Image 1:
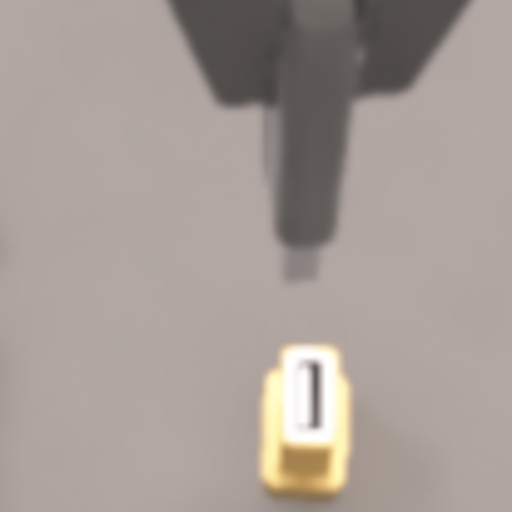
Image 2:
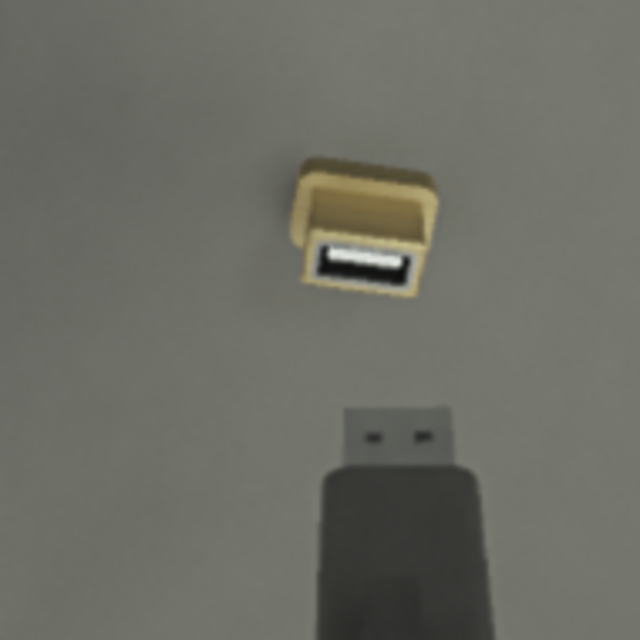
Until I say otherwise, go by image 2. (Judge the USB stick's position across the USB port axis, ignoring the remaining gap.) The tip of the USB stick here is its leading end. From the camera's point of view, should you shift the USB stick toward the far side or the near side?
The far side
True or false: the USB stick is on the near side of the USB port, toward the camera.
True
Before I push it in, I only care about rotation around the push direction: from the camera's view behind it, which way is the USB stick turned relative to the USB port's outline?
Counterclockwise
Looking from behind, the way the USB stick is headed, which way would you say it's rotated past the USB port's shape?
Counterclockwise.
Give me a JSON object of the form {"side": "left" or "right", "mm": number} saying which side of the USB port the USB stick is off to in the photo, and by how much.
{"side": "right", "mm": 3.7}
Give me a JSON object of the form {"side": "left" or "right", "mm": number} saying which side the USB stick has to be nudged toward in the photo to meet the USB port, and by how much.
{"side": "left", "mm": 3.7}
